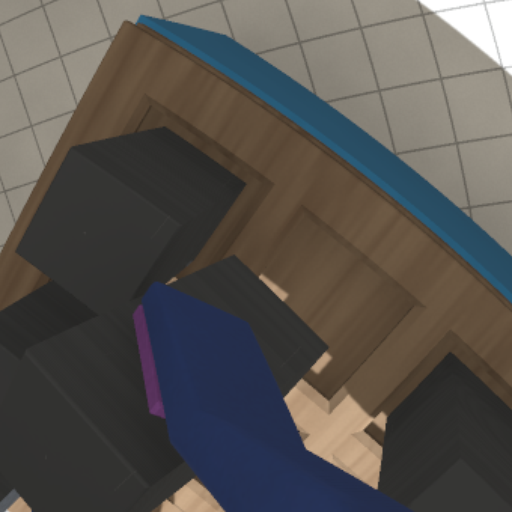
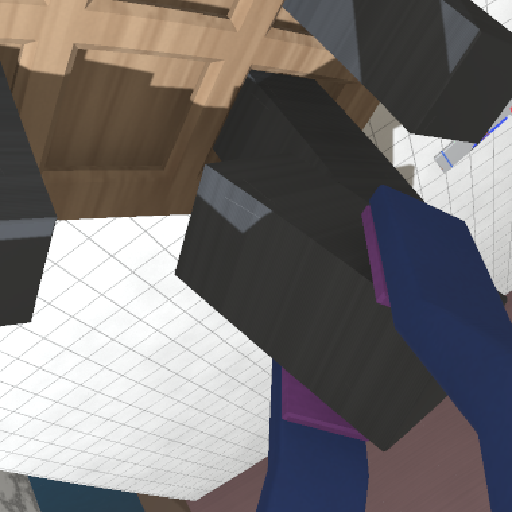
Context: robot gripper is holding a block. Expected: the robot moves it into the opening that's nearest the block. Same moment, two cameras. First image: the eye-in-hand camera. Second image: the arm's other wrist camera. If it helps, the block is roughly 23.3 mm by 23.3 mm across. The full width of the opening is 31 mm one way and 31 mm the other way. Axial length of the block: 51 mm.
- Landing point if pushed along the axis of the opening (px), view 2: (169, 114)
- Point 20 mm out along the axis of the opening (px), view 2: (161, 178)
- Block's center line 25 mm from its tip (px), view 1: (169, 392)
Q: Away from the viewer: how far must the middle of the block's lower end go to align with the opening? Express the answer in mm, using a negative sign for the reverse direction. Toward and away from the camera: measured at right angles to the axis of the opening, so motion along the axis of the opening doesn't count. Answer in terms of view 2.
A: -5.2
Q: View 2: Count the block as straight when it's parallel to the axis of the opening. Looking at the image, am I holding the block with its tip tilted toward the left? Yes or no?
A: Yes
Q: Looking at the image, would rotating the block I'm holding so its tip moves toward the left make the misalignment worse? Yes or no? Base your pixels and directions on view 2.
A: Yes
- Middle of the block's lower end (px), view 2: (231, 210)
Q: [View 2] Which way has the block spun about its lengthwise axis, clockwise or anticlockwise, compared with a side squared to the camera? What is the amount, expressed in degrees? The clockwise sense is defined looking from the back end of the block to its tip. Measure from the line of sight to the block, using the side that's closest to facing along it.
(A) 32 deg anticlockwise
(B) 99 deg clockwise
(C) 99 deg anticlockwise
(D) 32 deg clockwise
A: A
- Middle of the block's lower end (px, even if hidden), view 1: (249, 342)
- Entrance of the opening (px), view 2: (128, 120)
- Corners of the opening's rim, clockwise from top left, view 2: (80, 52), (214, 66), (166, 174), (45, 176)
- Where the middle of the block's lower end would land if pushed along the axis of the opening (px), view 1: (279, 293)
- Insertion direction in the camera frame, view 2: [-0.47, -0.75, 0.46]
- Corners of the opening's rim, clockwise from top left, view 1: (303, 217), (414, 308), (327, 404), (225, 320)
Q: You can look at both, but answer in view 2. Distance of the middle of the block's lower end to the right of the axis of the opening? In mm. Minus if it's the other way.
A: +8.4
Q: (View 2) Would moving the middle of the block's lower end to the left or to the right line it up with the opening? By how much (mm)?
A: 8.4 mm left
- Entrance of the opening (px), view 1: (318, 314)
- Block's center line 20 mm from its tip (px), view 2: (308, 267)
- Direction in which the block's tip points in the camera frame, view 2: [-0.71, -0.57, 0.42]
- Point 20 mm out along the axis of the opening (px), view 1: (305, 345)
